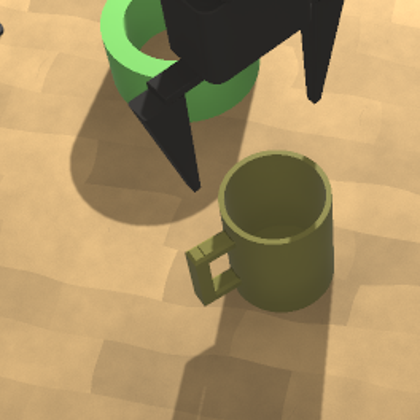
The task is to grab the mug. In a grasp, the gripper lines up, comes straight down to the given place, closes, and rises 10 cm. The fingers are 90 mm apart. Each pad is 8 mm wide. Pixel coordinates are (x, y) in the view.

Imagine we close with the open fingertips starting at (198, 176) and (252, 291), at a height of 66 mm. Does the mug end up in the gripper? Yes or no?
Yes
